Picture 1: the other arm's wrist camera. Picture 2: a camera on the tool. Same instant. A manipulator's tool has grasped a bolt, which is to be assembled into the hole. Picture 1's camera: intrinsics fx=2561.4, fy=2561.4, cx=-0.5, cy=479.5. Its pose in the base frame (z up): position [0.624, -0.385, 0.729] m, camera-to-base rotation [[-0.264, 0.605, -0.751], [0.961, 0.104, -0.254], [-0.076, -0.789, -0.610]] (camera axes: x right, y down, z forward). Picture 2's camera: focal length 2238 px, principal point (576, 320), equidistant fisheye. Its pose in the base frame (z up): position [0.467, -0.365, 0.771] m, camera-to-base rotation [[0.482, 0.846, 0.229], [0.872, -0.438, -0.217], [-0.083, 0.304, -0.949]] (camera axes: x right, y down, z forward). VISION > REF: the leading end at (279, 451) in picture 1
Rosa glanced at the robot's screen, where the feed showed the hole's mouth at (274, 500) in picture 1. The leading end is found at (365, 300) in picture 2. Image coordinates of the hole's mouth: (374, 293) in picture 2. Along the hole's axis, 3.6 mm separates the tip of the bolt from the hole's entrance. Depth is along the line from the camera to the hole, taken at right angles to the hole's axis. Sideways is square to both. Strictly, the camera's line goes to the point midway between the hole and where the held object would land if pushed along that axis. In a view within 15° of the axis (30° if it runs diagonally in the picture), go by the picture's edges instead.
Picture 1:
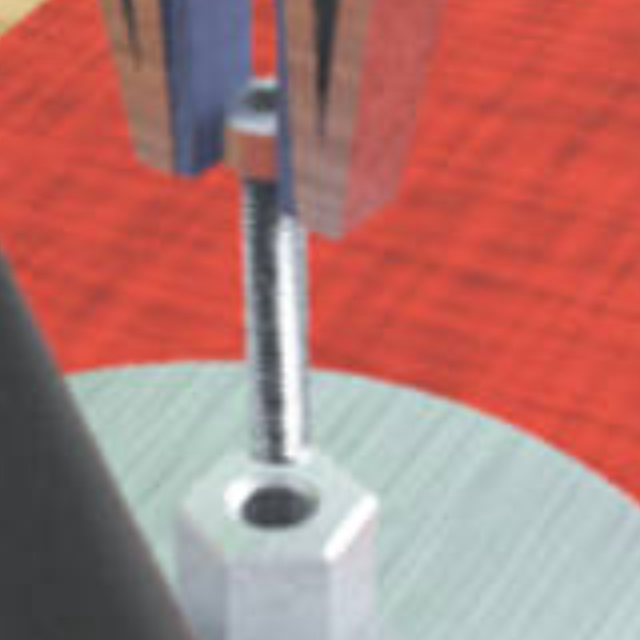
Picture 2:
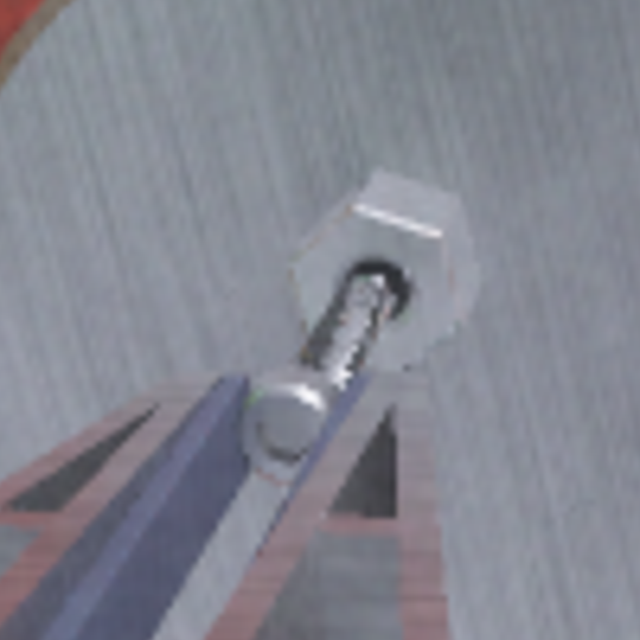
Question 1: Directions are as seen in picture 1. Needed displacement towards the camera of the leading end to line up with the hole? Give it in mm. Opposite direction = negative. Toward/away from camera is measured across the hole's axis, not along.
1
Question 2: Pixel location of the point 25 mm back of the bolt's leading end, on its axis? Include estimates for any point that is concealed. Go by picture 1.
(271, 113)
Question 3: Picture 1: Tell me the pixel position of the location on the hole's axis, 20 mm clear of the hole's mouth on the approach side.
(270, 241)
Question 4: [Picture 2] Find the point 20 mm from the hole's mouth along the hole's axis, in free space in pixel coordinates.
(320, 389)
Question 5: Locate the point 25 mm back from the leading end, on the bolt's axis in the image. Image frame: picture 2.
(288, 431)
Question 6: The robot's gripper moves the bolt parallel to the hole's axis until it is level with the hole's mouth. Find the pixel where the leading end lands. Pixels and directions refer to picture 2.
(374, 285)
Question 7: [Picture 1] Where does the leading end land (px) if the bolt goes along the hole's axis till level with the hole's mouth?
(280, 495)
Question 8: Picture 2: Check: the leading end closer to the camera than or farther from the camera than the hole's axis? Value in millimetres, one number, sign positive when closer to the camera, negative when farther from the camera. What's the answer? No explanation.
1
